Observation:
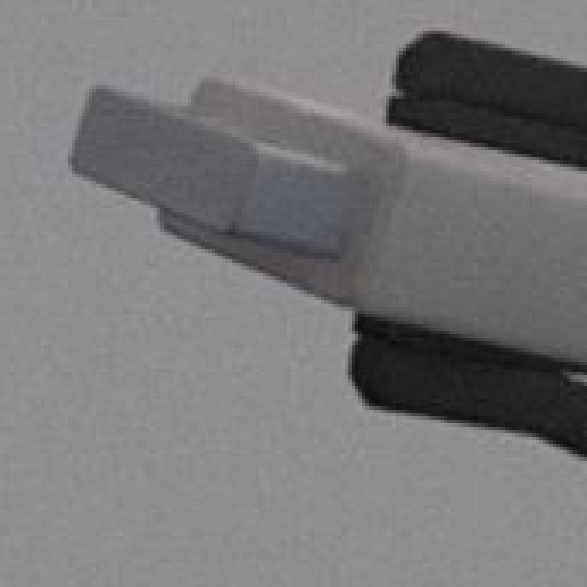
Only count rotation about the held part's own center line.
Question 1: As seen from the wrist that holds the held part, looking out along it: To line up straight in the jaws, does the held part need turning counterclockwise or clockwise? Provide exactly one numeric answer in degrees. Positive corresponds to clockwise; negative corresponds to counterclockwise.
10.2
